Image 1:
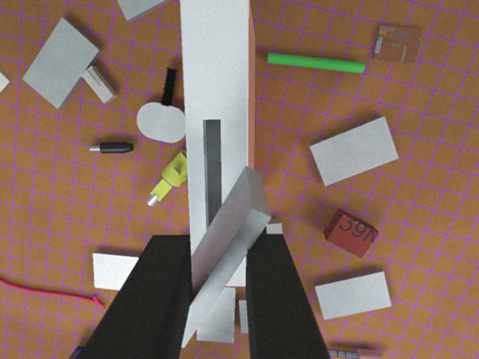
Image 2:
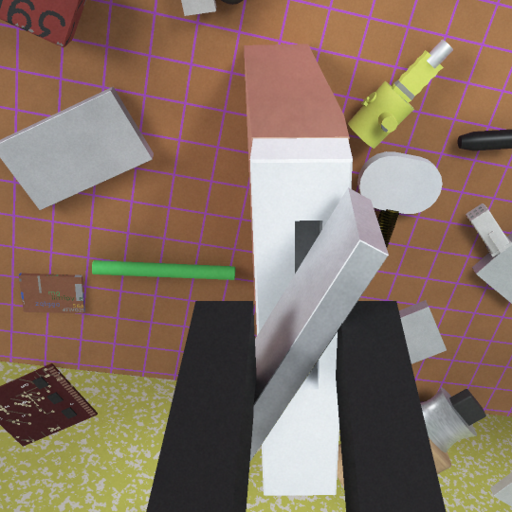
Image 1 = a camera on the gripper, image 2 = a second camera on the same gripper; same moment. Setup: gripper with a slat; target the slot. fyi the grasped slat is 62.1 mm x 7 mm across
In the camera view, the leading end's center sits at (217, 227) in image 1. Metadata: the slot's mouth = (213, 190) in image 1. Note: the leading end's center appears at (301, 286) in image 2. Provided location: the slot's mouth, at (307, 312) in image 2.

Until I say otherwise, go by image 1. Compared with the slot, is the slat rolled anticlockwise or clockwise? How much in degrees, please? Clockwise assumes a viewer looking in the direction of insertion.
clockwise, 29.0°

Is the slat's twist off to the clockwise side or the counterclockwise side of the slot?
clockwise

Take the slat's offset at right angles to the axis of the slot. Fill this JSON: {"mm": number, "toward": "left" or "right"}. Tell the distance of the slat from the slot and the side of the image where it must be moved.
{"mm": 5, "toward": "left"}

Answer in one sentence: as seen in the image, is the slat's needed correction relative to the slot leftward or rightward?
Its needed correction is leftward.

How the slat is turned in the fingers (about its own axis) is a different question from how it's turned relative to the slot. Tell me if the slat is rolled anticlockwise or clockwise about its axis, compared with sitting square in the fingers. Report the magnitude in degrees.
clockwise, 29.0°

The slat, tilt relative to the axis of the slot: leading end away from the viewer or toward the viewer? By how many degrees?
toward, 8.0°

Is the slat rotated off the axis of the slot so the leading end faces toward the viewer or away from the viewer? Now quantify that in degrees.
toward, 8.0°

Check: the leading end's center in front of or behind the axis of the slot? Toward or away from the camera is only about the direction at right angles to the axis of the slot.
behind

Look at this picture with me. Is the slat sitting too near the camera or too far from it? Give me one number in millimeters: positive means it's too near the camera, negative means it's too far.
-14 mm
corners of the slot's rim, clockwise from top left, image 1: (202, 119), (220, 119), (222, 253), (206, 253)
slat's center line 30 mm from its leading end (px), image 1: (215, 271)
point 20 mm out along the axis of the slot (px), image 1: (209, 204)
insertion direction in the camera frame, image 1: [-0.01, -0.25, 0.97]
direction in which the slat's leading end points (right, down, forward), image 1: [-0.04, -0.39, 0.92]
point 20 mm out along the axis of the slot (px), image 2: (309, 356)
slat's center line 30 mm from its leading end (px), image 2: (300, 343)
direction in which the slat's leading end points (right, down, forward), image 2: [0.01, -0.36, 0.93]
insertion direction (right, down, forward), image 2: [-0.01, -0.49, 0.87]
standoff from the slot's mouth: 8 mm
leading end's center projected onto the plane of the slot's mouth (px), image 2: (301, 271)
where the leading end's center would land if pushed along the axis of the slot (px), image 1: (218, 220)
